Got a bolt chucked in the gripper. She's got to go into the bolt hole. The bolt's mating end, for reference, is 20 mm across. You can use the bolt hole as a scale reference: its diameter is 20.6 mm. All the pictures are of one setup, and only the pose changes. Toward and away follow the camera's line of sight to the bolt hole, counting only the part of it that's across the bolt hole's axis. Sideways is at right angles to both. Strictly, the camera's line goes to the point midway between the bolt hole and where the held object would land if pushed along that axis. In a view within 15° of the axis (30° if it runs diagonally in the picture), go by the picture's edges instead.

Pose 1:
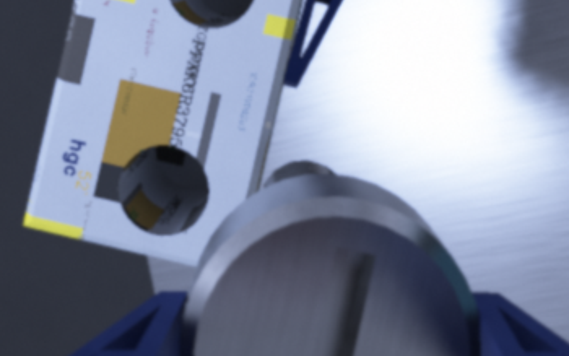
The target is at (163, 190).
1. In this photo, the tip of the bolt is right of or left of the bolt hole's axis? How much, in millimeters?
Right, 31.7 mm

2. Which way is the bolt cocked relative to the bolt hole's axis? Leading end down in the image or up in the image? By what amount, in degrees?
Down, 2 deg

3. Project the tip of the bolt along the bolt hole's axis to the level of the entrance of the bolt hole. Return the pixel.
(304, 192)

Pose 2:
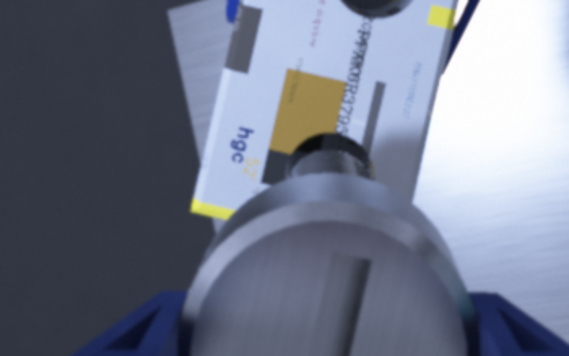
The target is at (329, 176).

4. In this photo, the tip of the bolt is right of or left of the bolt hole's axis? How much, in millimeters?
0.0 mm

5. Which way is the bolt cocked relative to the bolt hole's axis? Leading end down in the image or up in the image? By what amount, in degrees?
0 deg

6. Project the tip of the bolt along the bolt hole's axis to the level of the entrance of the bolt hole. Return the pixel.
(329, 176)

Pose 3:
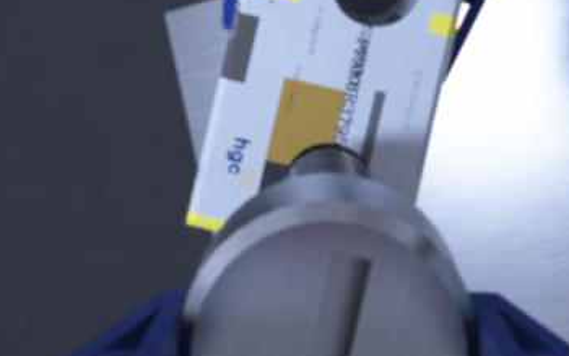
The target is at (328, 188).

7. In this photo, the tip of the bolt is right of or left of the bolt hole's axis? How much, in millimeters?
0.0 mm

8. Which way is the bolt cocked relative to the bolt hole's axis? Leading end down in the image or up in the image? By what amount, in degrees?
0 deg

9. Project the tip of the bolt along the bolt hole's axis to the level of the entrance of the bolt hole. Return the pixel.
(328, 180)

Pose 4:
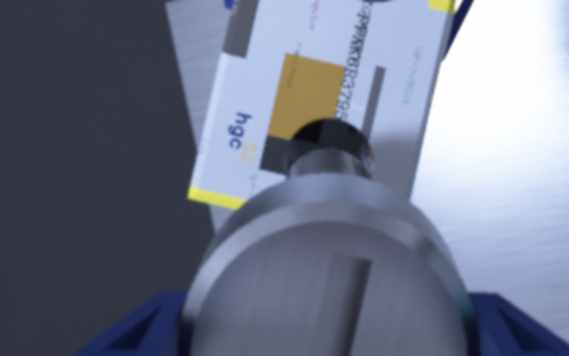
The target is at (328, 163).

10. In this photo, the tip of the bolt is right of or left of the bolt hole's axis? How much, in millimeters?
Left, 0.2 mm

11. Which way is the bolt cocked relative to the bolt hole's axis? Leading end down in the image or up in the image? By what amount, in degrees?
0 deg

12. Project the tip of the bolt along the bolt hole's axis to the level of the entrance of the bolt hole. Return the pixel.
(328, 178)

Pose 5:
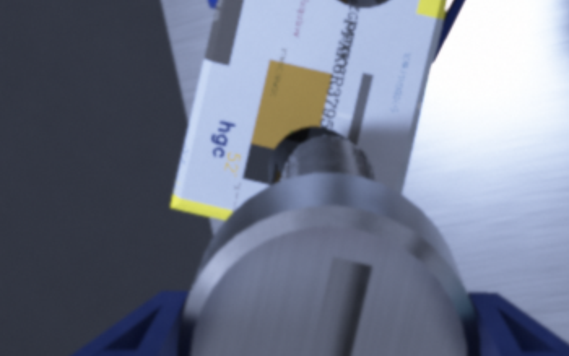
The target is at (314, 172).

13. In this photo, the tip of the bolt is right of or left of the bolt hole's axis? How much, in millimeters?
Right, 3.0 mm

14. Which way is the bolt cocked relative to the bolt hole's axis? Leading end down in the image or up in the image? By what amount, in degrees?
0 deg

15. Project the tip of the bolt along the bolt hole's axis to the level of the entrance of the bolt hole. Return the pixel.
(327, 169)

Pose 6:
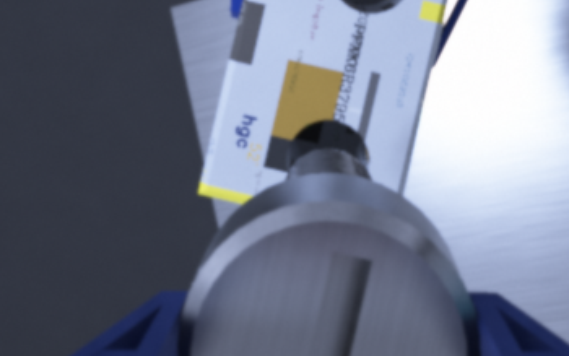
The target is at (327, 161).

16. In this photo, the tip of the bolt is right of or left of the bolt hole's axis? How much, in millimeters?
0.0 mm

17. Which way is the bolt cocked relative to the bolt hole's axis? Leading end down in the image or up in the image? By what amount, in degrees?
0 deg

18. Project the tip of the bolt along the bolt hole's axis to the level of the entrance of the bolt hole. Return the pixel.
(327, 161)

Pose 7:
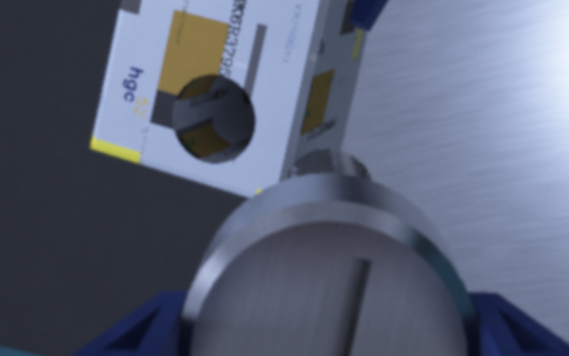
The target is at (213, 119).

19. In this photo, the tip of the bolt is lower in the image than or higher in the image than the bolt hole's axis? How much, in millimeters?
Lower, 26.4 mm

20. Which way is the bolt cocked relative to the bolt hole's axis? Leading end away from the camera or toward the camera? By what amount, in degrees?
Away, 13 deg

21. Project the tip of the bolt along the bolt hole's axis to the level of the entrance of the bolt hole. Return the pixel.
(339, 184)

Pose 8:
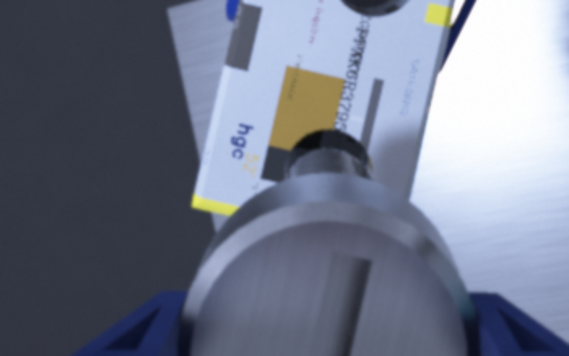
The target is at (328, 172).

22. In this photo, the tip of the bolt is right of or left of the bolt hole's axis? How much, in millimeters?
Left, 0.1 mm

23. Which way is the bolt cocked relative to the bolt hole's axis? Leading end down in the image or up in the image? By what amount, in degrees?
0 deg

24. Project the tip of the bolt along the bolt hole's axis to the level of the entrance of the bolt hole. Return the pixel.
(328, 172)
